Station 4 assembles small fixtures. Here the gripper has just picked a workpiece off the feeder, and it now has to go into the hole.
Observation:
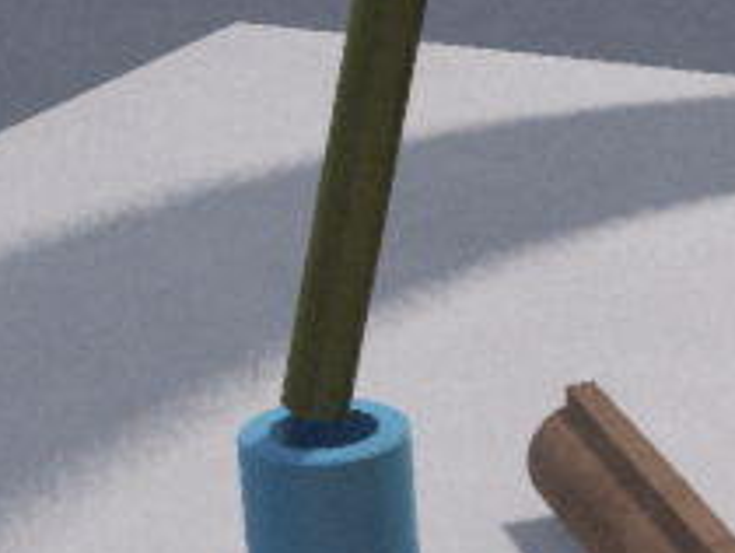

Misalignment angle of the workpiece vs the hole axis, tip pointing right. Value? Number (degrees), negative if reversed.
-14
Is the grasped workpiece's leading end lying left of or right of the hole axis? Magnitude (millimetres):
left, 0.7 mm
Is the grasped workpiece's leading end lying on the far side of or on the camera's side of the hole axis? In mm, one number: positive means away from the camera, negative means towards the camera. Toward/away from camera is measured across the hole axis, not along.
-0.9
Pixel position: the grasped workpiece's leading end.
(315, 406)
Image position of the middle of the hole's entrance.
(323, 428)
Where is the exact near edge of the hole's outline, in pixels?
(325, 449)
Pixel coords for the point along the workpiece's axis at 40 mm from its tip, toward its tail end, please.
(378, 61)
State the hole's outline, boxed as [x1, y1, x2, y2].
[267, 407, 379, 450]
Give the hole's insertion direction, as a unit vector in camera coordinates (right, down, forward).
[0.05, 0.93, 0.36]
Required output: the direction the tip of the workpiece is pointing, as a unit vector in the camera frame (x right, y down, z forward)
[-0.20, 0.91, 0.35]
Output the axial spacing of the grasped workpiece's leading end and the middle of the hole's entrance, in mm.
3.0 mm
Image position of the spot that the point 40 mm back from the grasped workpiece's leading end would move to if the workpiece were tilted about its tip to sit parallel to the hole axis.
(286, 54)
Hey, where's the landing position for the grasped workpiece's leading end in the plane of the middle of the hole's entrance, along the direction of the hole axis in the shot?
(317, 432)
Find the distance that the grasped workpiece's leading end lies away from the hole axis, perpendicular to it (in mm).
1.1 mm
